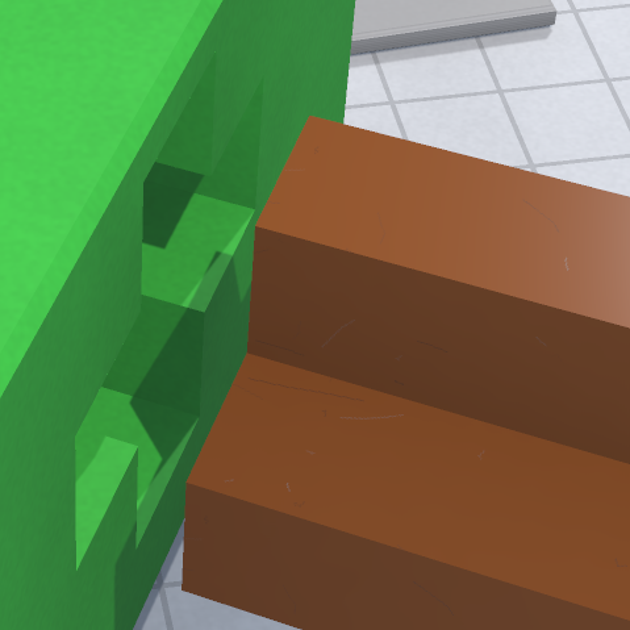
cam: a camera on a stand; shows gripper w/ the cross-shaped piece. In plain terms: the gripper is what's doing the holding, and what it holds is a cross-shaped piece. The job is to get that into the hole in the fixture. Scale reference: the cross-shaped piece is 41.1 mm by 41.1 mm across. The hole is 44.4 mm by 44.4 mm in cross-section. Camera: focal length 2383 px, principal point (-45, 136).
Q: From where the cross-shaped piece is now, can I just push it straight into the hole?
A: Yes. It's lined up and straight, so push it straight in.
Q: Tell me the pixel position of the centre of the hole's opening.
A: (174, 311)
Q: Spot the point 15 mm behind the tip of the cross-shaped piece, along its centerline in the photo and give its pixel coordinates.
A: (449, 403)
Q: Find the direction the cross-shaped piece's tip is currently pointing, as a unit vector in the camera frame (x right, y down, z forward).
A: [-0.91, -0.25, 0.32]
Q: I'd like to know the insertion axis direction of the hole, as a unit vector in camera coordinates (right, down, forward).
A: [-0.91, -0.25, 0.32]
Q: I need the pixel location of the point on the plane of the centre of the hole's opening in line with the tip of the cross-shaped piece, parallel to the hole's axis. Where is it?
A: (168, 322)
